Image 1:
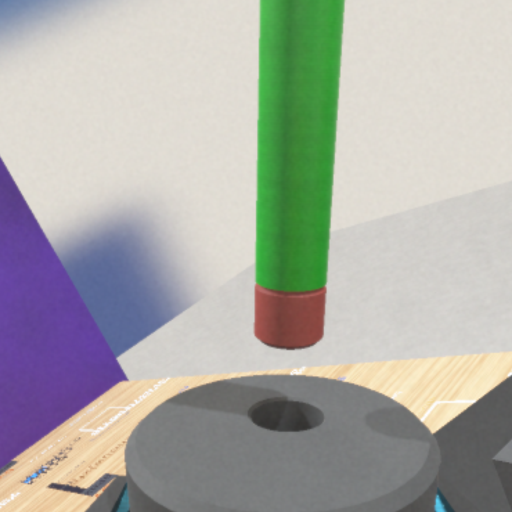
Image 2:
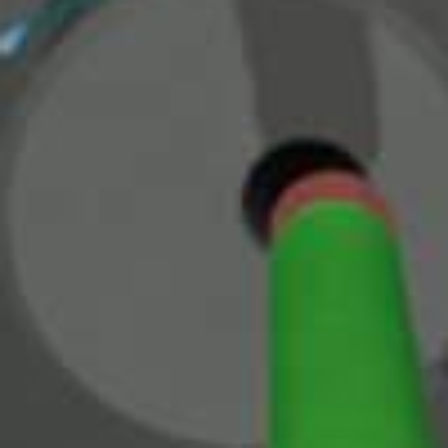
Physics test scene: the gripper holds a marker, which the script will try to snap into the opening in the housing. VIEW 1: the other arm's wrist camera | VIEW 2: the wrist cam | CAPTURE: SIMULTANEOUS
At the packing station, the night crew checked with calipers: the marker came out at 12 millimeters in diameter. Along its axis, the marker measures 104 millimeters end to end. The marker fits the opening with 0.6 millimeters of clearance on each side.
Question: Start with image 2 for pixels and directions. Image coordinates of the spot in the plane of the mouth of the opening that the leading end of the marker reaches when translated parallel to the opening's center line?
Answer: (327, 193)
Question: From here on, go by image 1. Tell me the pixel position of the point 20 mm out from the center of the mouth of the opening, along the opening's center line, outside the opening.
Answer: (288, 304)
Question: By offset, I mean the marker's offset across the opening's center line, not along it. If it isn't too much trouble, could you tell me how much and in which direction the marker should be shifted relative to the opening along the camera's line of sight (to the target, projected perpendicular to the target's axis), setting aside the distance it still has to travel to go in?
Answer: 2 mm toward the camera
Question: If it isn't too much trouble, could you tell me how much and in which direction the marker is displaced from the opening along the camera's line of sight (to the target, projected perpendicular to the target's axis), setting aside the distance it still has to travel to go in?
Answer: 2 mm away from the camera
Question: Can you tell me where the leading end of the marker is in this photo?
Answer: (288, 338)
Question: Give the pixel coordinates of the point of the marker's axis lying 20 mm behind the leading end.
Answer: (293, 222)
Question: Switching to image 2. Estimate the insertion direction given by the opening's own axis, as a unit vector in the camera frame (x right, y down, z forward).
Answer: [-0.03, -0.27, 0.96]
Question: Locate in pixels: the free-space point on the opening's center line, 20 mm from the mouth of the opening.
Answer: (312, 261)
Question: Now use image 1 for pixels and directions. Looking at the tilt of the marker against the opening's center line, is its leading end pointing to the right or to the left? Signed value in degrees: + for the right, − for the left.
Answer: -1.6
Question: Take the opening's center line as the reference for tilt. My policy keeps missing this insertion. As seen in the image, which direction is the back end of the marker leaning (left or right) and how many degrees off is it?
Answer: Right, 1.6 degrees
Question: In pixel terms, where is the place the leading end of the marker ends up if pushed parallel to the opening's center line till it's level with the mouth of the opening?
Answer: (287, 407)
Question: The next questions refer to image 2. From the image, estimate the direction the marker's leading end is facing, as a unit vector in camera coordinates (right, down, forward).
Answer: [-0.02, -0.31, 0.95]
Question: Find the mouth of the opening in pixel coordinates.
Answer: (306, 203)
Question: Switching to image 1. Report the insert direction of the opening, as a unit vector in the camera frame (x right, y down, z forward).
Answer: [0.01, 0.93, 0.38]
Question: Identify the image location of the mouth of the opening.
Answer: (287, 413)
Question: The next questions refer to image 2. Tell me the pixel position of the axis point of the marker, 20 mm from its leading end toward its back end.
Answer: (338, 302)
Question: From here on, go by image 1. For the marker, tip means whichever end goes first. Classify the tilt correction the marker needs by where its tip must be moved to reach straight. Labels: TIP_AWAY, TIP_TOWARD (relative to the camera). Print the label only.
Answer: TIP_TOWARD
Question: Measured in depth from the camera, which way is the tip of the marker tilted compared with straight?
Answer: Away from the camera
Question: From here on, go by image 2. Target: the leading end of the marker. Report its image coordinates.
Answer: (332, 229)
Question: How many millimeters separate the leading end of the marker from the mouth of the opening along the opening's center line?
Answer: 13 mm
